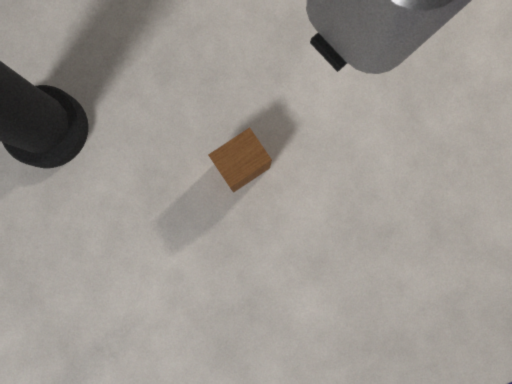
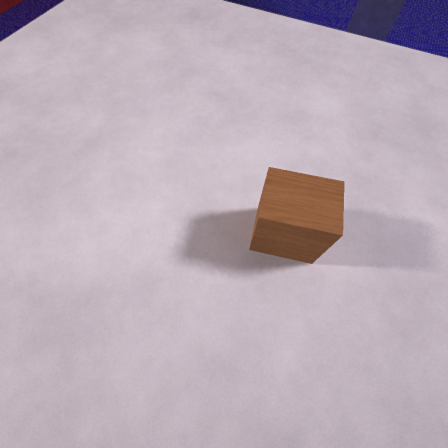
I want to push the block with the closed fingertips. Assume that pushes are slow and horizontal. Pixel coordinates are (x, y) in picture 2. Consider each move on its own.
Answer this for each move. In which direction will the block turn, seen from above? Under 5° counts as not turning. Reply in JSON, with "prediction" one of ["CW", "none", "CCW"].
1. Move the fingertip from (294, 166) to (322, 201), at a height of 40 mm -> {"prediction": "CW"}
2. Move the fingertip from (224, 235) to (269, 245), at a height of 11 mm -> {"prediction": "CCW"}
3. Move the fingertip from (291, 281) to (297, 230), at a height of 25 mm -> {"prediction": "CCW"}
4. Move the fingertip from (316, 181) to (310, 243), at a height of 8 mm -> {"prediction": "CW"}
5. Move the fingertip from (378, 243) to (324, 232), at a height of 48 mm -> {"prediction": "CW"}
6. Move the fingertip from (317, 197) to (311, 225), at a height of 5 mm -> {"prediction": "CW"}
